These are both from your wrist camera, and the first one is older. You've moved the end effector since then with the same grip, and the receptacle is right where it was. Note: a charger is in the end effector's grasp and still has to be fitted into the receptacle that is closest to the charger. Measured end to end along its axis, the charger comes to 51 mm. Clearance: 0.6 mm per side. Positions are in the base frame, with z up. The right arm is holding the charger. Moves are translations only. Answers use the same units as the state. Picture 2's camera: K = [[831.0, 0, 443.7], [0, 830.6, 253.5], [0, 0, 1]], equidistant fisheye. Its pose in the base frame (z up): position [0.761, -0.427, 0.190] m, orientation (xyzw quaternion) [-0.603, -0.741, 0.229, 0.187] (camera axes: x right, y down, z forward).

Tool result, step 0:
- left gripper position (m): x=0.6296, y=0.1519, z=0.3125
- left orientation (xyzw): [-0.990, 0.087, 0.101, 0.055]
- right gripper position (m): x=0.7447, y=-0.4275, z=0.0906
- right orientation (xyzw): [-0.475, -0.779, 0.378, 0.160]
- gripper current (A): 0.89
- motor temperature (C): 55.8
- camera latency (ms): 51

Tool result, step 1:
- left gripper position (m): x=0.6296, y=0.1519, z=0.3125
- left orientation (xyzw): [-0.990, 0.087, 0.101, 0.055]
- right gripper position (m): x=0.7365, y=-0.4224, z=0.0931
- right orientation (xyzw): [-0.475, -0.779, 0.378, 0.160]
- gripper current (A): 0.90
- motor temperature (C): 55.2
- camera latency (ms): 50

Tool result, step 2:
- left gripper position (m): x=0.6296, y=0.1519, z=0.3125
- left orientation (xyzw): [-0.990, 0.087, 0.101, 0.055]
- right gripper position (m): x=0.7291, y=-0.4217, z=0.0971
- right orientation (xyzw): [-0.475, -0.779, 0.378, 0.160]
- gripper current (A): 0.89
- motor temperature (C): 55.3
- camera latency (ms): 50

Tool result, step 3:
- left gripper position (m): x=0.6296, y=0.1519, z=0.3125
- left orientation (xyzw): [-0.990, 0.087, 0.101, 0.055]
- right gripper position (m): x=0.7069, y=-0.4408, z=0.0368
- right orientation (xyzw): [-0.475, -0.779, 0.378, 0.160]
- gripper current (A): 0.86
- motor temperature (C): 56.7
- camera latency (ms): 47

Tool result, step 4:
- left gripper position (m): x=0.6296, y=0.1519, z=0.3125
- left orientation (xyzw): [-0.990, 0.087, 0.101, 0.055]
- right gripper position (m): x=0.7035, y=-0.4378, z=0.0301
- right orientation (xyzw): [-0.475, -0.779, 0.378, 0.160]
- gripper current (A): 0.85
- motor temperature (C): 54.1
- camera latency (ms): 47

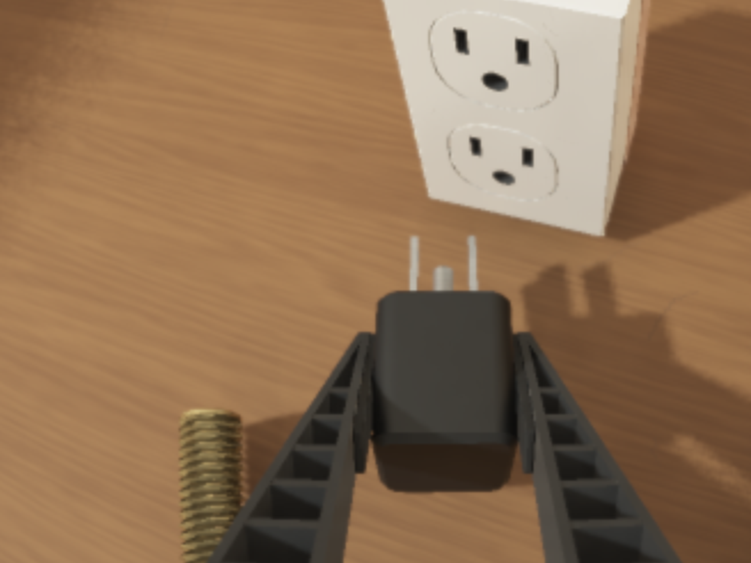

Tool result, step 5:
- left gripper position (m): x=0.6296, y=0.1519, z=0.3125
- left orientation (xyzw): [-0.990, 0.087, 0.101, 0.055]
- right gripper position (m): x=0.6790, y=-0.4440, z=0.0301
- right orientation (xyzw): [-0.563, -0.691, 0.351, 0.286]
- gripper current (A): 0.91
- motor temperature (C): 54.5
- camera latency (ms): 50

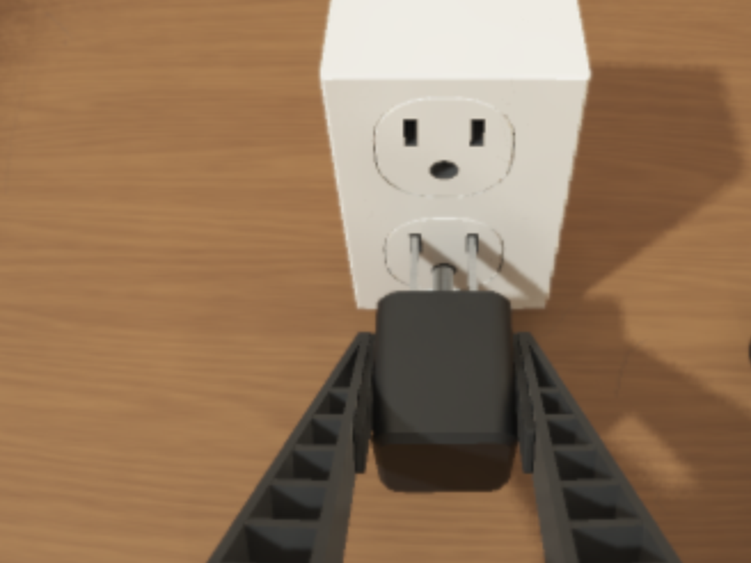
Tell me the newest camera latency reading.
50 ms
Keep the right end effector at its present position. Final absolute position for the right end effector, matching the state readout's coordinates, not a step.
x=0.6790, y=-0.4440, z=0.0301
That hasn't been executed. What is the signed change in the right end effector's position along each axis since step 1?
x=-0.0575, y=-0.0216, z=-0.0630
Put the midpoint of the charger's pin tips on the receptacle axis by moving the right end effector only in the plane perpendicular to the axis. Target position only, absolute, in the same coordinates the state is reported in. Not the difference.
x=0.6790, y=-0.4438, z=0.0298
